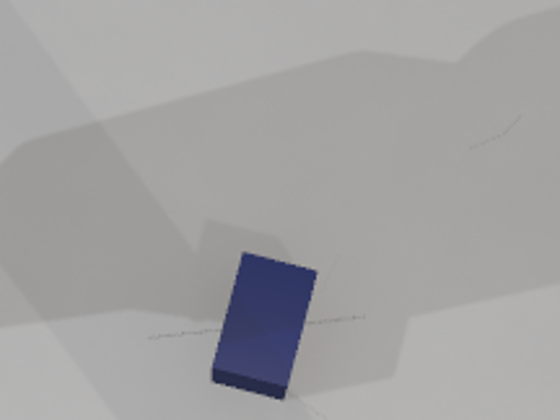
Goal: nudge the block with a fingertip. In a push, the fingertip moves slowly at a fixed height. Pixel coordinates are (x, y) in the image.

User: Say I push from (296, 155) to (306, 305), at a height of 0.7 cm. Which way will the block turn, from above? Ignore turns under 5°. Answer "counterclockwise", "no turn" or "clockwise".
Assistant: clockwise

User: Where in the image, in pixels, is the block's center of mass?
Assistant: (263, 327)
